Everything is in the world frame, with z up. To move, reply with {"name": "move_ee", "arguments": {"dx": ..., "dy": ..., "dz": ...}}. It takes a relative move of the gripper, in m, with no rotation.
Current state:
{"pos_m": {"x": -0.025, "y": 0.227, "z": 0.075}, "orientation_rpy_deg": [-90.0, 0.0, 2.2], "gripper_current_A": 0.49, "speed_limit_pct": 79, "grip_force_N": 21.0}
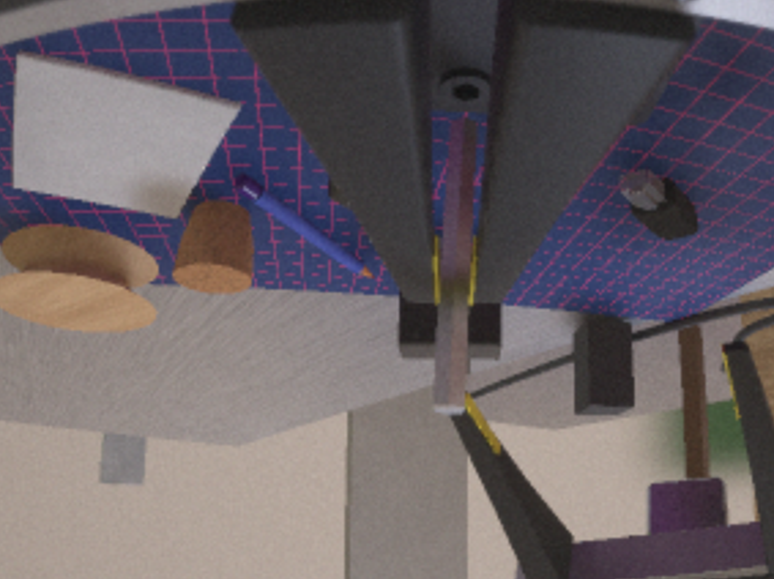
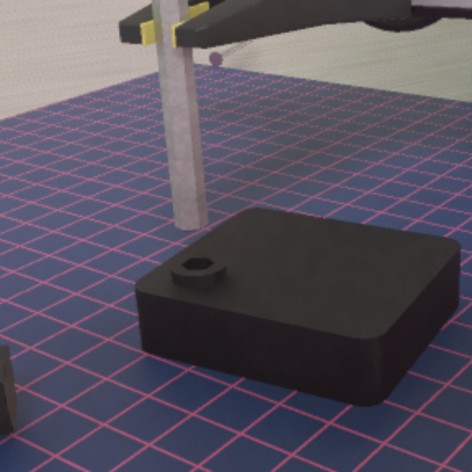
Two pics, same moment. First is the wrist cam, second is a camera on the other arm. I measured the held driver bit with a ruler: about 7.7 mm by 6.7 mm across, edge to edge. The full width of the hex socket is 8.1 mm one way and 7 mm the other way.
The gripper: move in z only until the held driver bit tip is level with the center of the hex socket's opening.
{"name": "move_ee", "arguments": {"dx": 0.000, "dy": 0.000, "dz": -0.010}}
